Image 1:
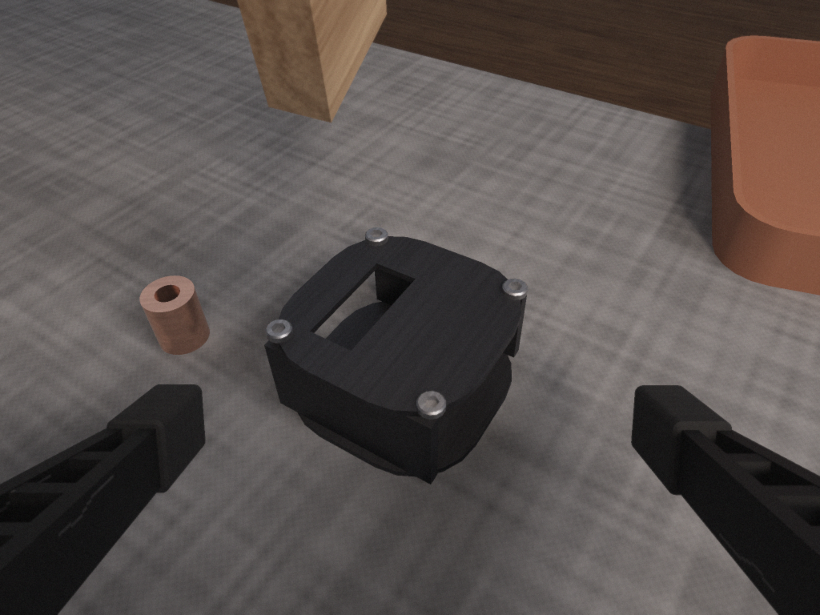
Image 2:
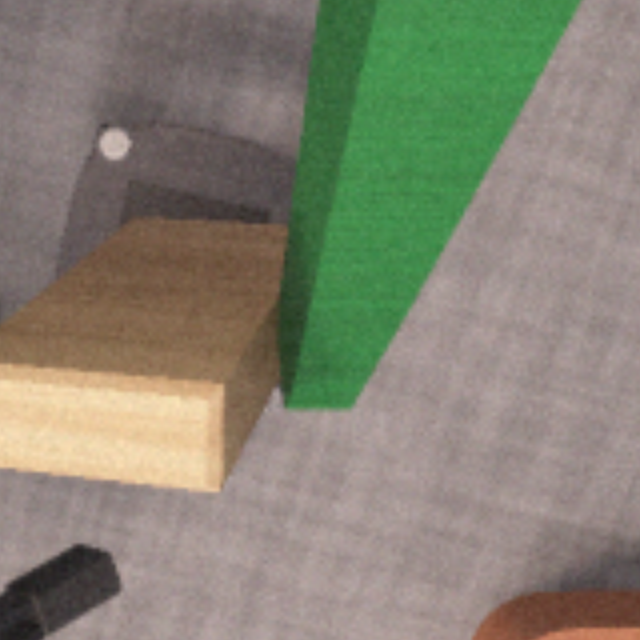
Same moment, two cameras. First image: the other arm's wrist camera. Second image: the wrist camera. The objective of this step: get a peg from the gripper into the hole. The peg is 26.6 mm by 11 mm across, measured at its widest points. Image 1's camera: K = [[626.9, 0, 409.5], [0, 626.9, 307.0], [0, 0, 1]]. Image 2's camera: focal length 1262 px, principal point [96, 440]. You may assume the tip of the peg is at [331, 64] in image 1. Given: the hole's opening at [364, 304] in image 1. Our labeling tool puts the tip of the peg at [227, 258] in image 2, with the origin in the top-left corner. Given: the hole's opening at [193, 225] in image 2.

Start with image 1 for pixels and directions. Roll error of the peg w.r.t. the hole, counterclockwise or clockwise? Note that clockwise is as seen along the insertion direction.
Counterclockwise

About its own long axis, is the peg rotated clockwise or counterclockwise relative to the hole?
Counterclockwise

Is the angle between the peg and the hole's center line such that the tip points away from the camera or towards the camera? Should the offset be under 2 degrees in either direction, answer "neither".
Away

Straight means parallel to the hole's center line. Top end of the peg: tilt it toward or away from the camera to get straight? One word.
away

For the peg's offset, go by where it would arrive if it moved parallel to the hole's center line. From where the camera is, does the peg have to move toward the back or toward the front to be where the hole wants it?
front

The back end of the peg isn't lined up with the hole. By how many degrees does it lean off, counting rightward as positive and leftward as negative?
-2°

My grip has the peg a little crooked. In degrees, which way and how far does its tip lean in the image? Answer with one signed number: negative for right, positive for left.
-2°
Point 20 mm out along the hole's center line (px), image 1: [357, 236]
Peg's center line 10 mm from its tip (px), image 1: [323, 13]
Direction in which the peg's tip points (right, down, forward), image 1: [0.01, 0.44, 0.90]
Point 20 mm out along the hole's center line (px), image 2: [201, 239]
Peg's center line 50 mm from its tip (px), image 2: [129, 375]
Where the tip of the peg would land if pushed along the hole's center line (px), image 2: [196, 214]
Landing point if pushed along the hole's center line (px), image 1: [357, 300]

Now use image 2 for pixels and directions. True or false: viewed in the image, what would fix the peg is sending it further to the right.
False

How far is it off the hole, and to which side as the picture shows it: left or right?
0.6 mm to the right
